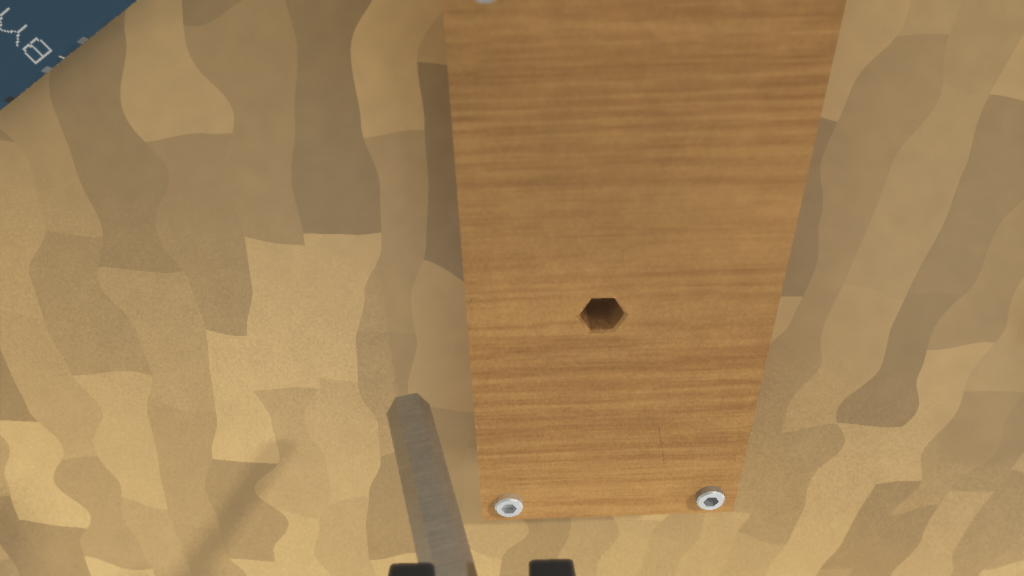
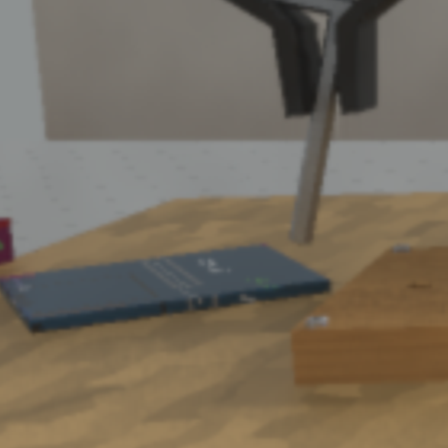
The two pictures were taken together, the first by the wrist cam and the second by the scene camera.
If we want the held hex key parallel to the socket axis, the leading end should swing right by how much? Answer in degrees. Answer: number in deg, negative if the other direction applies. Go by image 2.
14

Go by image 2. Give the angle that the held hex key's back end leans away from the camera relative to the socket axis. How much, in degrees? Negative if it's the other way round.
-3

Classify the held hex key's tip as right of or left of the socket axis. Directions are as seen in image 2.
Left

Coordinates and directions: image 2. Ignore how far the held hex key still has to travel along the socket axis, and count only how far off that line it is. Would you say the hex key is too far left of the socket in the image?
Yes
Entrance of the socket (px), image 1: (602, 315)
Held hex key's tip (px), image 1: (407, 407)
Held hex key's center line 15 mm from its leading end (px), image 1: (425, 480)
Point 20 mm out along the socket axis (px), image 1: (619, 401)
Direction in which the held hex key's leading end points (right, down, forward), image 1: [-0.27, -0.55, 0.79]
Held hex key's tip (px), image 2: (300, 242)
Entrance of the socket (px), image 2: (419, 285)
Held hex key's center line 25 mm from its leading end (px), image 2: (315, 153)
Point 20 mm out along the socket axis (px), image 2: (414, 213)
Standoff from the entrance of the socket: 14.1 mm
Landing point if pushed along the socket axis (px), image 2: (304, 293)
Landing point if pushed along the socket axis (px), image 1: (415, 347)
